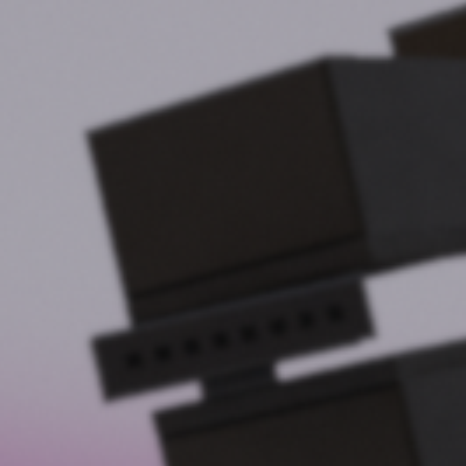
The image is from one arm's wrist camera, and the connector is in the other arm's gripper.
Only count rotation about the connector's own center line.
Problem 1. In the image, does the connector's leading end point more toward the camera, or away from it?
Toward
